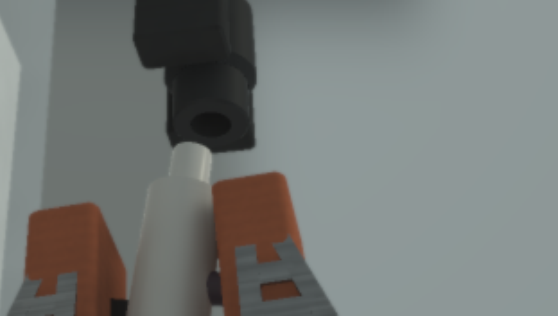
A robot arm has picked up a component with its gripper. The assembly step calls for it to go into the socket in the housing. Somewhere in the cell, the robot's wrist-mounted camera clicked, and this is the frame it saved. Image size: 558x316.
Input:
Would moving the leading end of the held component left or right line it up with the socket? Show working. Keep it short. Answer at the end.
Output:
Tip at (192, 152), socket at (210, 124)
Gap along the axis ≈ 11.8 mm
Pushed straight in, it lands at (192, 84)
Its miss has a component of 17.9 px left
Scale that way ≈ 6.68 px/mm
Offset = 17.9 / 6.68 = 2.7 mm
Answer: right

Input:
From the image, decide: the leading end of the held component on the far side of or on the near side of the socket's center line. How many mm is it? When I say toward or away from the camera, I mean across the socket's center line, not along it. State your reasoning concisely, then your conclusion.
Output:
Tip at (192, 152), socket at (210, 124)
Gap along the axis ≈ 11.8 mm
Pushed straight in, it lands at (192, 84)
Its miss has a component of 40.2 px to the near side
Scale that way ≈ 4.24 px/mm
Offset = 40.2 / 4.24 = 9.5 mm
Answer: near side, 9.5 mm

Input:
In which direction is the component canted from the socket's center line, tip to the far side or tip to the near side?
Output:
near side

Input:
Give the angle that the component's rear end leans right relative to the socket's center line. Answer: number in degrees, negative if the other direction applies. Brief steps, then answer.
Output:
Tip at (192, 152)
20 mm back along its center line: (171, 297)
If it were straight, that would be at (192, 291)
The difference has a component of 21.5 px left
At about 8.18 px/mm, that's 21.5 / 8.18 = 2.6 mm
Its rear end leans asin(2.6 / 20) = 7° that way, so its tip points right
Answer: -7
